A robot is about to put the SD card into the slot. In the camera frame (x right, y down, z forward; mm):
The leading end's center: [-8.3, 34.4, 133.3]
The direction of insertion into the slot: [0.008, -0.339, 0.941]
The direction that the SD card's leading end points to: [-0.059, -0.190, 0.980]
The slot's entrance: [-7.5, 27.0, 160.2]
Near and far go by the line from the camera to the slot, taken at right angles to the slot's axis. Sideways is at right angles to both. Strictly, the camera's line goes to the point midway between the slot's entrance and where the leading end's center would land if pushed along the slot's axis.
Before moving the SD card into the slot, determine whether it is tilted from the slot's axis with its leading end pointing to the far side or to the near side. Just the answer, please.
Far side
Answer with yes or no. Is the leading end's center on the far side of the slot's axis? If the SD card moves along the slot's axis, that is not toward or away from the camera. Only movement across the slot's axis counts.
No
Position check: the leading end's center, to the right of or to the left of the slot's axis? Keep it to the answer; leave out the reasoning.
Left
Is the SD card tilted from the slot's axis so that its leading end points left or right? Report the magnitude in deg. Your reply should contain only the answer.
Left, 3°
